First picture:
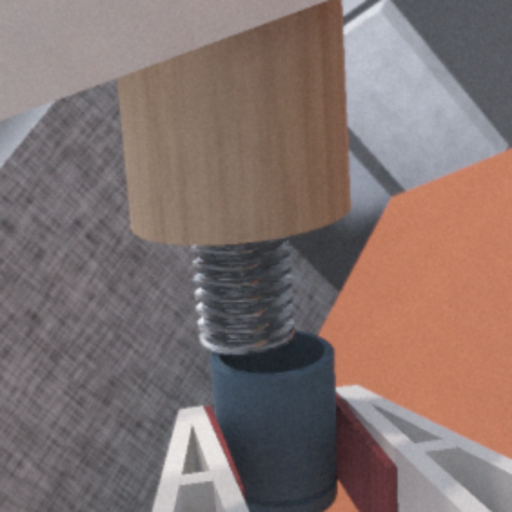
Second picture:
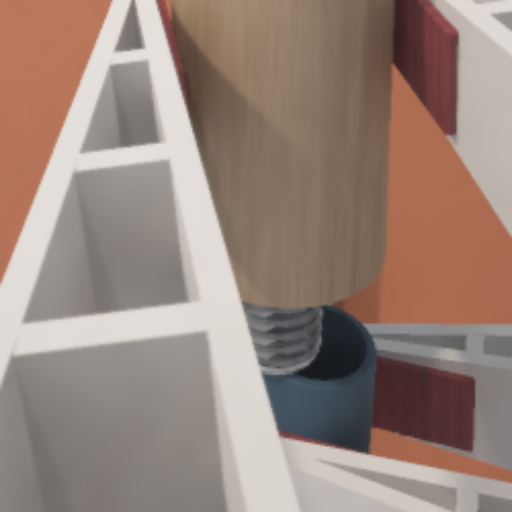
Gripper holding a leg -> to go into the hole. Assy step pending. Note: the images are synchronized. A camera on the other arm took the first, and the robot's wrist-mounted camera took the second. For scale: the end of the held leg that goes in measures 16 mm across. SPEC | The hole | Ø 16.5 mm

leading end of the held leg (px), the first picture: (246, 338)
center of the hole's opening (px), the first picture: (271, 351)
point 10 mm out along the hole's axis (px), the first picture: (267, 291)
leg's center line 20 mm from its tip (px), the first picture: (238, 219)
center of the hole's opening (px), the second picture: (314, 340)
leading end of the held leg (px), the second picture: (271, 340)
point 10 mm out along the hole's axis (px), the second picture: (316, 290)
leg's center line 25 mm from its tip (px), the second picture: (274, 209)
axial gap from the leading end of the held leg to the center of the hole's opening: 0.2 mm
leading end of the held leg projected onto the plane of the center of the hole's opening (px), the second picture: (271, 340)
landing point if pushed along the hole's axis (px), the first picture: (246, 338)

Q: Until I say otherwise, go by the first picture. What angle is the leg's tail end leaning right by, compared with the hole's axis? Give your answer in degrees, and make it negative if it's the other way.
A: 0
